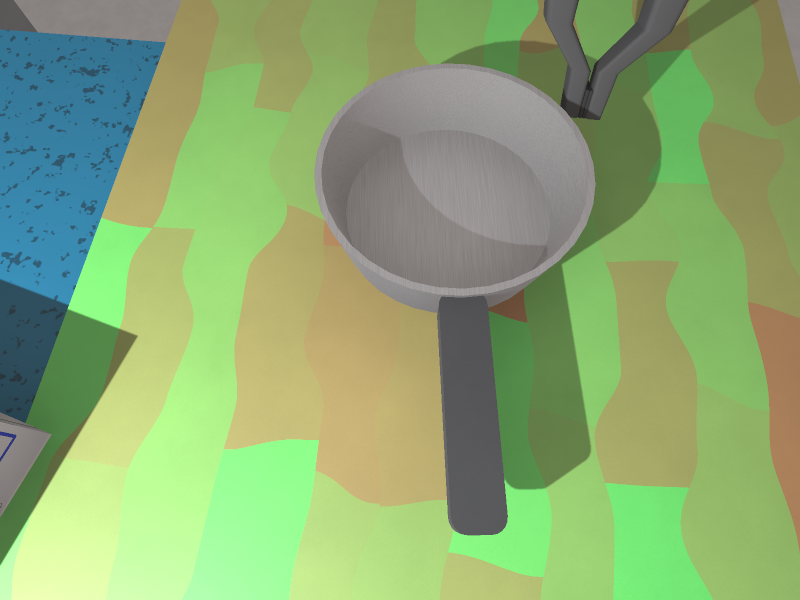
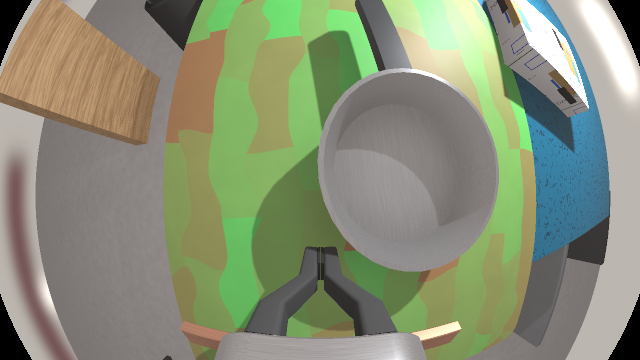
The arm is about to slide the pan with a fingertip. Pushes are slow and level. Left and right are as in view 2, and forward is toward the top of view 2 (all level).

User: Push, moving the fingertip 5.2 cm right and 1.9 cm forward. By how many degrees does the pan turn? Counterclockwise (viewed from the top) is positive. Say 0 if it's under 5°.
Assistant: 18

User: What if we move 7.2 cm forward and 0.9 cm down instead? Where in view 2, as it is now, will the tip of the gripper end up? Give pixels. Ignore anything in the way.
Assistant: (320, 151)

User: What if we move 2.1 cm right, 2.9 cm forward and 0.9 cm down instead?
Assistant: (350, 211)
